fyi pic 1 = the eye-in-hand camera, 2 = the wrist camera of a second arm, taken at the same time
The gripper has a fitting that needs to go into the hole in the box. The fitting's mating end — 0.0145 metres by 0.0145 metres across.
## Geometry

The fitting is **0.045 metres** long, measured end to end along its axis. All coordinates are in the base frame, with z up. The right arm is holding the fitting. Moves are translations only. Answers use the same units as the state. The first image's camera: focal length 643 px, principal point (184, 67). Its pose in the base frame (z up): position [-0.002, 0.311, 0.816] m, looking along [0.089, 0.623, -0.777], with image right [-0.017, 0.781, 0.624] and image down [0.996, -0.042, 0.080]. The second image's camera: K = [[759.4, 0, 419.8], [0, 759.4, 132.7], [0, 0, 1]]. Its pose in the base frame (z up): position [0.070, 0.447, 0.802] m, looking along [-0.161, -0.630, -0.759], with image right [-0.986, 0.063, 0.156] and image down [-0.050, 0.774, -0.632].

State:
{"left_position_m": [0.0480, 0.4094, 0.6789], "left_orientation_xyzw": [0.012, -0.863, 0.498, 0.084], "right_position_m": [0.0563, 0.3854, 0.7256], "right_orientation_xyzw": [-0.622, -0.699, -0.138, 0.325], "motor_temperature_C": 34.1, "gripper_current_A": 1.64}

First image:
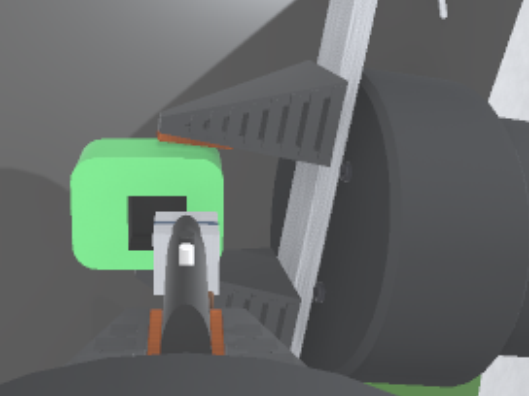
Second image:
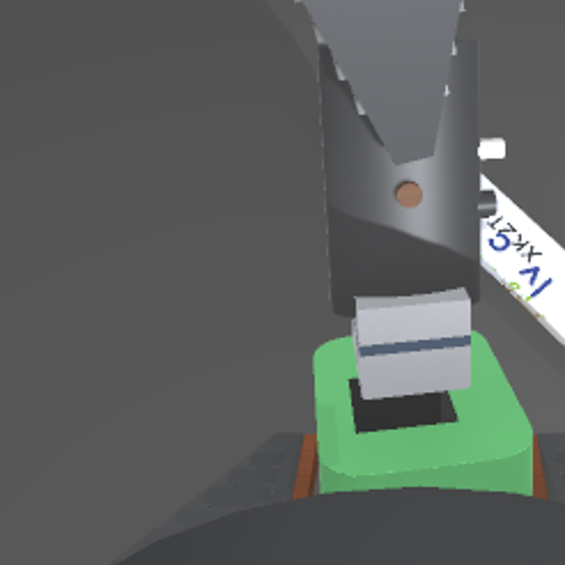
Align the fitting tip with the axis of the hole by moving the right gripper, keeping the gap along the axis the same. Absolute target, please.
[0.0568, 0.3797, 0.7210]
